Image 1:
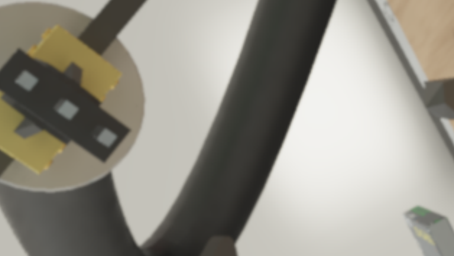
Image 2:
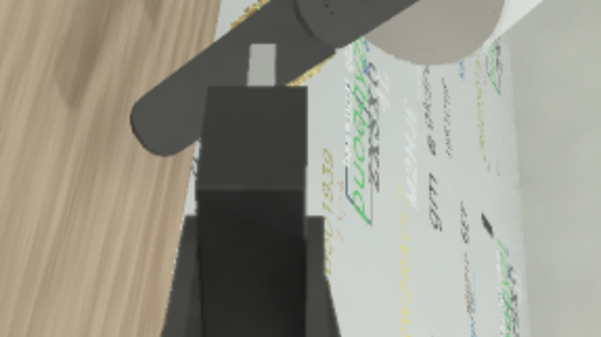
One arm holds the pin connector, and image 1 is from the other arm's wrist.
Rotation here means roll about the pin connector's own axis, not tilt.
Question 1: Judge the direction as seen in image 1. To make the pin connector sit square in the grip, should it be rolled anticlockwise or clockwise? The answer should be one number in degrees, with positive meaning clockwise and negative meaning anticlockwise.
0

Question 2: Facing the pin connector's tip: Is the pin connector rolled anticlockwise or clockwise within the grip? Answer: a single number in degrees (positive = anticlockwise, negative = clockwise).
0
